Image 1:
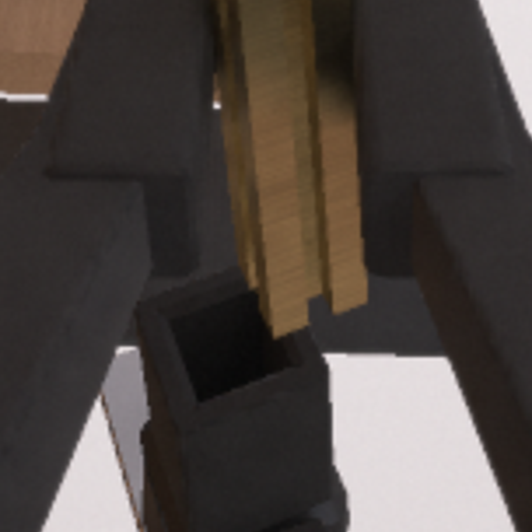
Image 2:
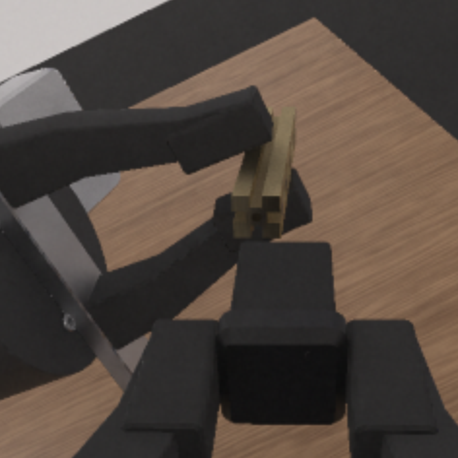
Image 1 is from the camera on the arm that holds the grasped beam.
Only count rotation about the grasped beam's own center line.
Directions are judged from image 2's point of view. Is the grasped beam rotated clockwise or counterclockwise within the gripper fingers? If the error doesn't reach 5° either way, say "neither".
clockwise
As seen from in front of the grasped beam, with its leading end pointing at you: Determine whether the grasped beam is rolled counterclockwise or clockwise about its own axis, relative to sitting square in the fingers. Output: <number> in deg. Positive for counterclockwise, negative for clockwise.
-22.7
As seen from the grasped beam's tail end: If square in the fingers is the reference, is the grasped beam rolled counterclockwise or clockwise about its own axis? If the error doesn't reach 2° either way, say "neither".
counterclockwise
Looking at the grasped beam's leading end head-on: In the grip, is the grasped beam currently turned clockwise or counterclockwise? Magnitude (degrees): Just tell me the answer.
22.7° clockwise
